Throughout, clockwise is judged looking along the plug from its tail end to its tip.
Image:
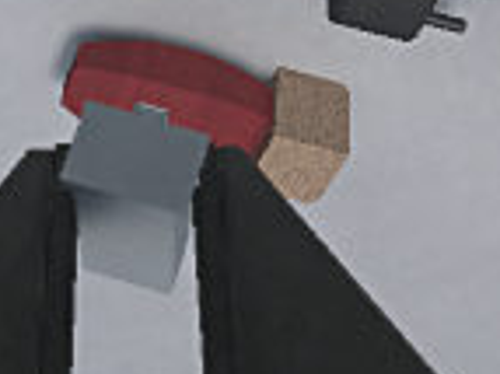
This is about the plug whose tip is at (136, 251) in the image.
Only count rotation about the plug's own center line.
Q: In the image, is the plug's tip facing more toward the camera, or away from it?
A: away
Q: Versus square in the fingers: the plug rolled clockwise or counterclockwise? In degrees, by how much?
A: clockwise, 18.1 degrees
